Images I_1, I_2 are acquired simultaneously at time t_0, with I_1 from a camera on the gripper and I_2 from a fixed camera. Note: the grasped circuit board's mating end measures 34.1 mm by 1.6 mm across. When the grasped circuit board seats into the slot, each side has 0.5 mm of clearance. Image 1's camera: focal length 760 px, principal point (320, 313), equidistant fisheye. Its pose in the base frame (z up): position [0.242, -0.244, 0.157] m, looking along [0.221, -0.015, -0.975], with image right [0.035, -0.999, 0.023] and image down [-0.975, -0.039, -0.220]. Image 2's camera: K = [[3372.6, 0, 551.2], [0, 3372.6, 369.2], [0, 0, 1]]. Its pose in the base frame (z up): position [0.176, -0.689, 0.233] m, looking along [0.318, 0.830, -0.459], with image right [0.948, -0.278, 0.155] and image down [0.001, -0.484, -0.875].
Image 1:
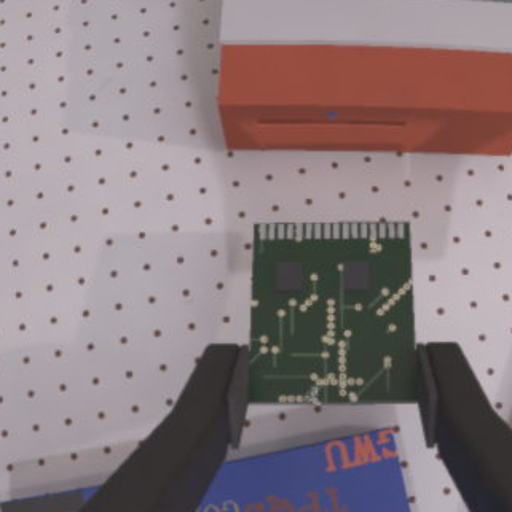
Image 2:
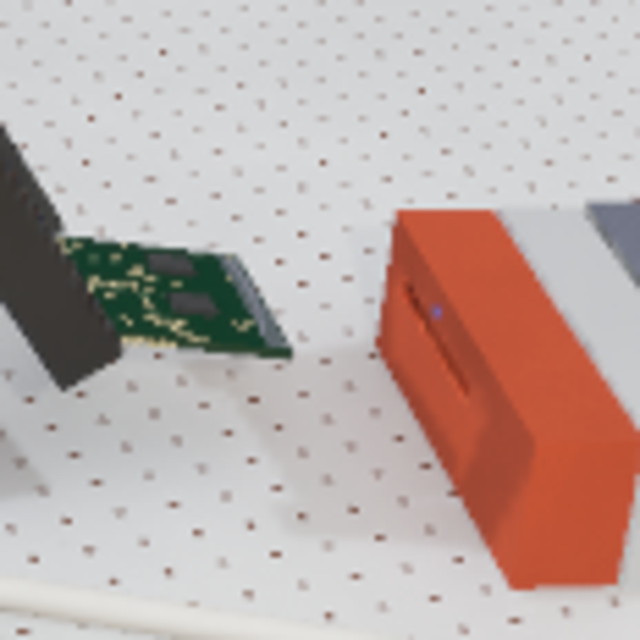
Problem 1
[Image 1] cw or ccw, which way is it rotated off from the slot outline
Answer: ccw

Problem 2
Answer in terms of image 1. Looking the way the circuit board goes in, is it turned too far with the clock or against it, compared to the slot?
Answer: Against it

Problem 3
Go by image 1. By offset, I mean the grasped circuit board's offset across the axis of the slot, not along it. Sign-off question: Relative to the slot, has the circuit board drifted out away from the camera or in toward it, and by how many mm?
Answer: In toward the camera, 6 mm

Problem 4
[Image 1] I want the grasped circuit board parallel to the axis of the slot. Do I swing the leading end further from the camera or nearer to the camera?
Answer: nearer
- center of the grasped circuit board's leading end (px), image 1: (331, 223)
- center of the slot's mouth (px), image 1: (331, 123)
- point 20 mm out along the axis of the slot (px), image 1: (331, 200)
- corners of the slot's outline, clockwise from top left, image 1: (257, 120), (405, 122), (403, 127), (257, 125)
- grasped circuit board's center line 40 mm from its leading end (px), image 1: (332, 402)
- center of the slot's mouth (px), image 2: (433, 338)
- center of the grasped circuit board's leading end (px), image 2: (265, 306)
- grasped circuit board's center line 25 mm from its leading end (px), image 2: (106, 289)
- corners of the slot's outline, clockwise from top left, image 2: (403, 278), (467, 385), (464, 401), (401, 293)
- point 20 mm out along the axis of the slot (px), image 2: (309, 339)
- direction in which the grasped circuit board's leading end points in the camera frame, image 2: [0.91, 0.10, 0.40]
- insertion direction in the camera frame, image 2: [0.94, -0.02, 0.34]
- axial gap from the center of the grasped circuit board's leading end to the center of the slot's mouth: 28 mm
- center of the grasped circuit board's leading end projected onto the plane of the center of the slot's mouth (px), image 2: (438, 305)
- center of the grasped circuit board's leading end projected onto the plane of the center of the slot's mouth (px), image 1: (331, 112)
